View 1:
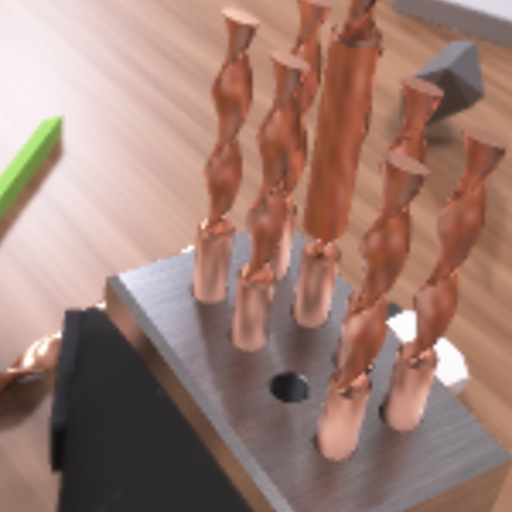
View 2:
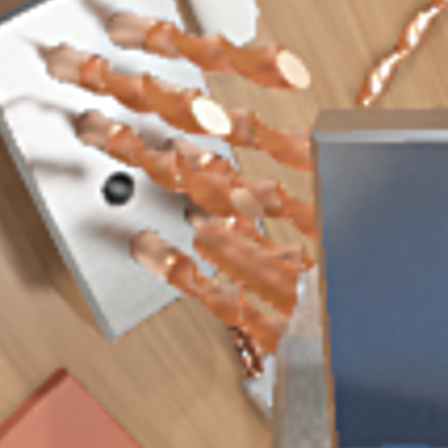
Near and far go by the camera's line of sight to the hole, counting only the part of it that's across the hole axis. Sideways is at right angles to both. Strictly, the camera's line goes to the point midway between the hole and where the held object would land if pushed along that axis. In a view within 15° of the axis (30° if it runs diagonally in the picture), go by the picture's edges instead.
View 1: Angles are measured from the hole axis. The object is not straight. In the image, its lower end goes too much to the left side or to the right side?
right

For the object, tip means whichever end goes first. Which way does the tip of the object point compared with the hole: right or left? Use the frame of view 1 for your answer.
Right
